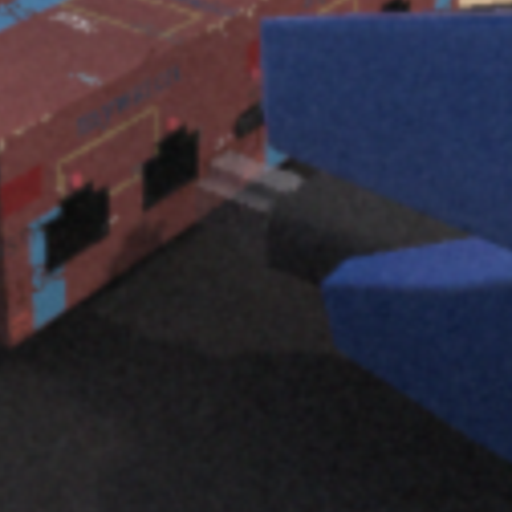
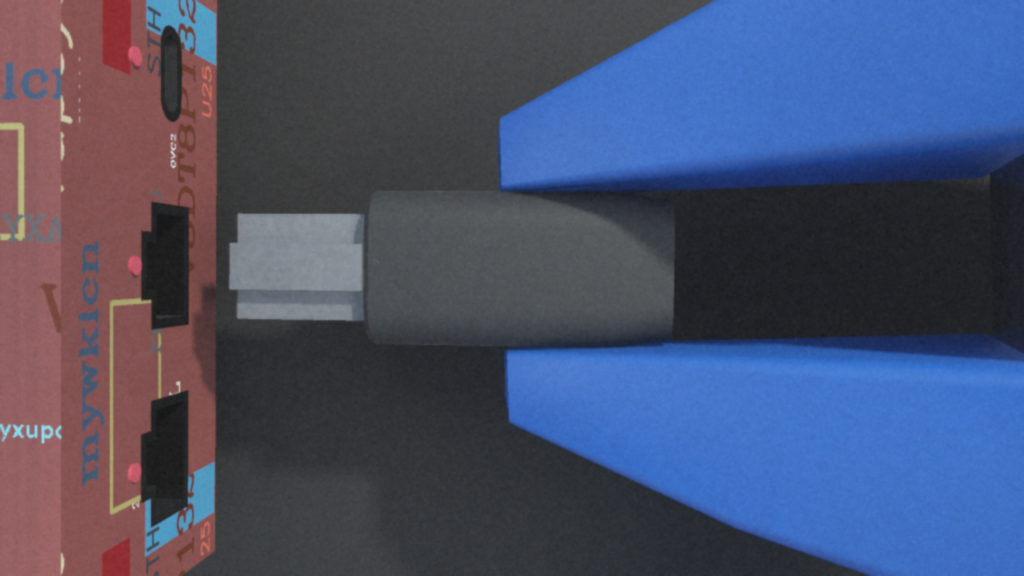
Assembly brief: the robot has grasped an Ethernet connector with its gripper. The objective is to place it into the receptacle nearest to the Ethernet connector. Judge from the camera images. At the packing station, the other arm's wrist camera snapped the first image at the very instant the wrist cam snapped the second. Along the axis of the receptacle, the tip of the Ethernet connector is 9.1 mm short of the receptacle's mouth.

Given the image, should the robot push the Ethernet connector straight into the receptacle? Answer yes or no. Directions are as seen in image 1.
Yes. It's lined up and straight, so push it straight in.
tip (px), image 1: [216, 187]
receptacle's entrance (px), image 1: [171, 170]
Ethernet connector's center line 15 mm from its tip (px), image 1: [296, 218]
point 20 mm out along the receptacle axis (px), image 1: [273, 209]
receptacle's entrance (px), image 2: [170, 265]
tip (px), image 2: [247, 266]
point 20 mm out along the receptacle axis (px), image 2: [340, 267]
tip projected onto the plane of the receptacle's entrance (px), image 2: [170, 265]
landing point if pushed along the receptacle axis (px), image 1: [171, 170]
